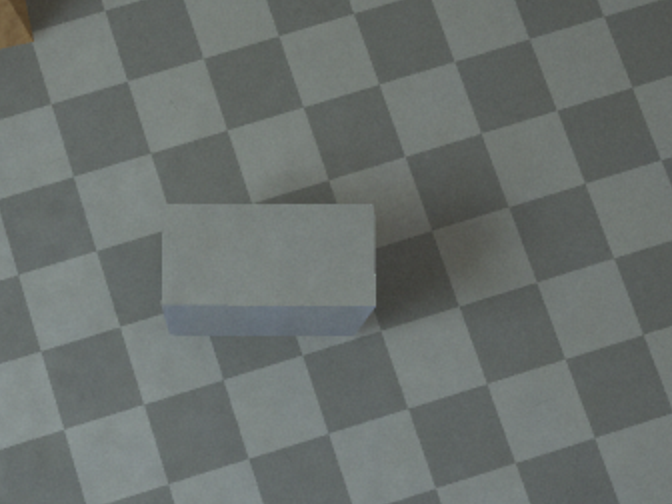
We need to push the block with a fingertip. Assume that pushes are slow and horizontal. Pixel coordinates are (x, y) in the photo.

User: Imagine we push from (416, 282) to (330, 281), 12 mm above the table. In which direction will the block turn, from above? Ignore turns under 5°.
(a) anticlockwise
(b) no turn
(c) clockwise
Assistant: b
